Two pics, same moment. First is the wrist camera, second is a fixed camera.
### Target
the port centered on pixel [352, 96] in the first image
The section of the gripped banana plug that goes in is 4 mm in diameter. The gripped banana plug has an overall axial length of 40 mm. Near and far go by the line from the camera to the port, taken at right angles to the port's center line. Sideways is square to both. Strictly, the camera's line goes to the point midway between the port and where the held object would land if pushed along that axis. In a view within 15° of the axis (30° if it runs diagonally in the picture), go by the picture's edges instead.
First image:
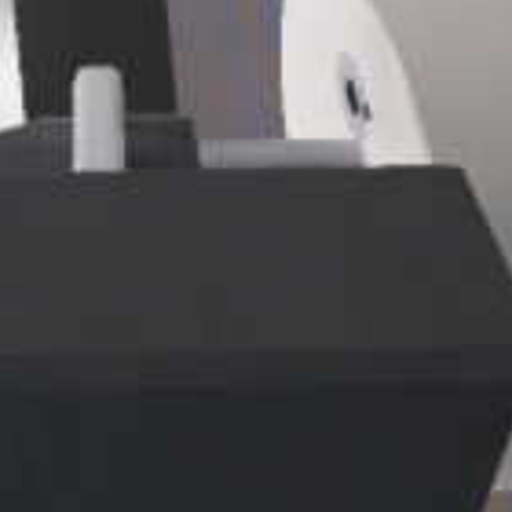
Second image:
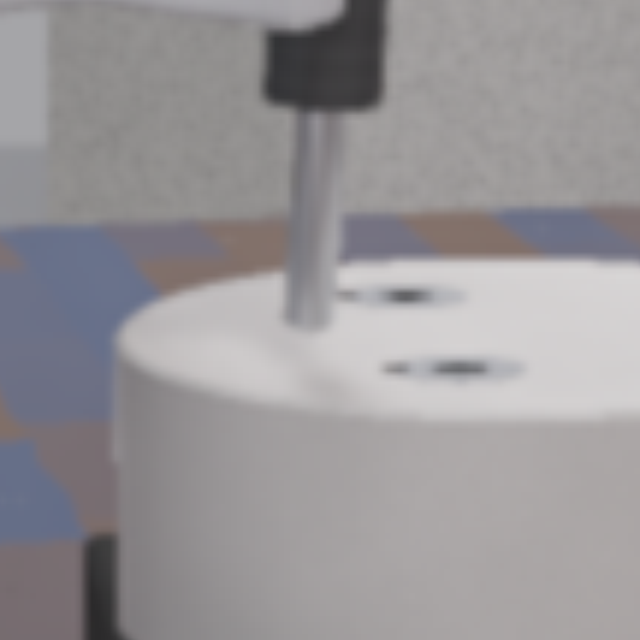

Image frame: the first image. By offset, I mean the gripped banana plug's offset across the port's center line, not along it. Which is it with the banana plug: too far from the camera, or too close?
Too close to the camera, 10 mm.
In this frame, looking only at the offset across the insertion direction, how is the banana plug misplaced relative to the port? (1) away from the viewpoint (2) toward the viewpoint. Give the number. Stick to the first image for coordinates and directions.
2
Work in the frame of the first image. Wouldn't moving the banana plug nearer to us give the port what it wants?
No
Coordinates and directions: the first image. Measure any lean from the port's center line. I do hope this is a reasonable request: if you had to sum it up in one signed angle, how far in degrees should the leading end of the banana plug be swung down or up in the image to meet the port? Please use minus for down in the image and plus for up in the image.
+6°
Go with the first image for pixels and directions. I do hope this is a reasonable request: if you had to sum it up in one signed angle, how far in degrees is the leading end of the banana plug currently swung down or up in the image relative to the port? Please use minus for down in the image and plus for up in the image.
-6°
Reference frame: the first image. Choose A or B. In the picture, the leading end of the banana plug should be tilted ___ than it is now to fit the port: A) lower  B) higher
B
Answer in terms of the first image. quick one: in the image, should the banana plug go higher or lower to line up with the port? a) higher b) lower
a
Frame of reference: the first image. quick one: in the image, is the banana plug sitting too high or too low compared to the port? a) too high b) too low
b
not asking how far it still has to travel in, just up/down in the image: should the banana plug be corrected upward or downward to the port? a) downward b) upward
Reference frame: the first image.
b
